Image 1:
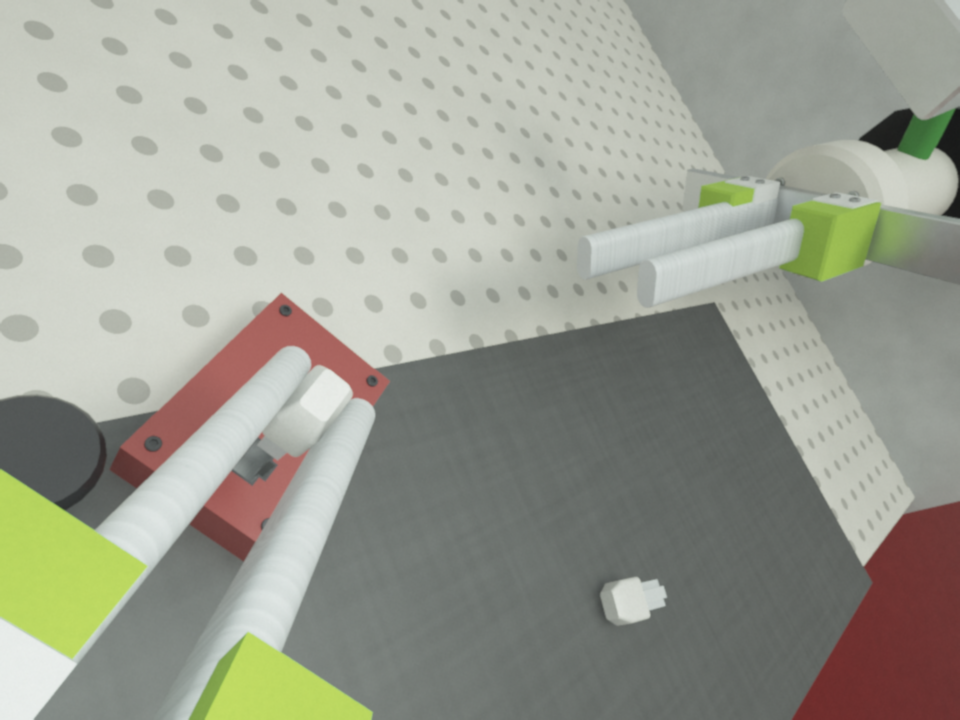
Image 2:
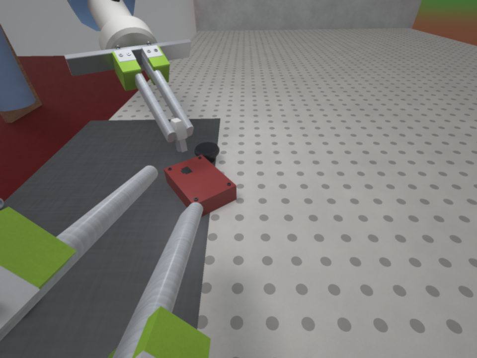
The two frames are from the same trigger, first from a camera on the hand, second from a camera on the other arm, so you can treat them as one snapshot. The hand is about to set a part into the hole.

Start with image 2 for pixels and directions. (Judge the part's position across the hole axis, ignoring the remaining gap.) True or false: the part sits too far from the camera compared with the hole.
True

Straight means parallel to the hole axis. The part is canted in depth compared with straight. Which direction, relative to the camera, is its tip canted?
Toward the camera

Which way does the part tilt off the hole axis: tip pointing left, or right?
right

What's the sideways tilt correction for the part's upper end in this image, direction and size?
Right, 2°

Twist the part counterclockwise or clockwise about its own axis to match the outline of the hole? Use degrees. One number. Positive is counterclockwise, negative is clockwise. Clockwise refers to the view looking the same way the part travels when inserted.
0
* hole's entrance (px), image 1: [254, 460]
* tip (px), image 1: [280, 436]
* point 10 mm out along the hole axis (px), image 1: [265, 449]
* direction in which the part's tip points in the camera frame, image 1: [-0.56, 0.38, 0.74]
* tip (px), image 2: [182, 149]
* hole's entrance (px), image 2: [186, 170]
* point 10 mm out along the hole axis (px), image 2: [185, 163]
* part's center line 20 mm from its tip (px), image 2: [178, 132]
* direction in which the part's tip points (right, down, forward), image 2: [0.06, 0.82, 0.57]
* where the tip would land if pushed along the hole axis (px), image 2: [186, 169]
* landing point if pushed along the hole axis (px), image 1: [249, 466]

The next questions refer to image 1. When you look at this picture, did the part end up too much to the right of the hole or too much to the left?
left

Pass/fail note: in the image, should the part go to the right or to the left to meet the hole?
To the right
